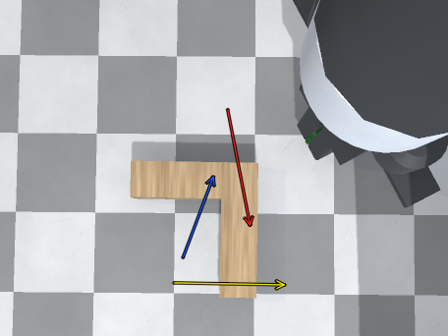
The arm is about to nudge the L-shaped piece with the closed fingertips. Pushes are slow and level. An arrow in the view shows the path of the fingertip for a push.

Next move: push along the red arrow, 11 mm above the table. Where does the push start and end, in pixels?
From [227, 109] to [250, 225]

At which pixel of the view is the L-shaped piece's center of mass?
[213, 209]

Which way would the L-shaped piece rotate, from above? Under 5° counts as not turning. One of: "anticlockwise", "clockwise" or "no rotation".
clockwise
